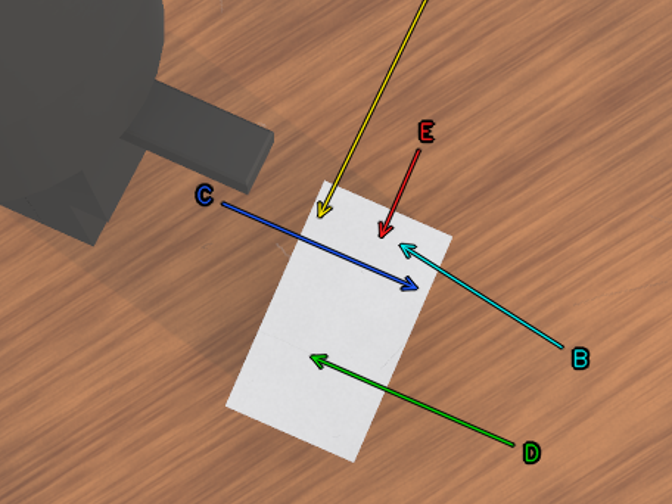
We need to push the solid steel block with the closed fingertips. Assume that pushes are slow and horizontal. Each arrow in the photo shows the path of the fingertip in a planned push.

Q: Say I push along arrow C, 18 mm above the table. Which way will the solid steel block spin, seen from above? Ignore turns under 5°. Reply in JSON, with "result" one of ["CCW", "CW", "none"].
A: {"result": "CW"}
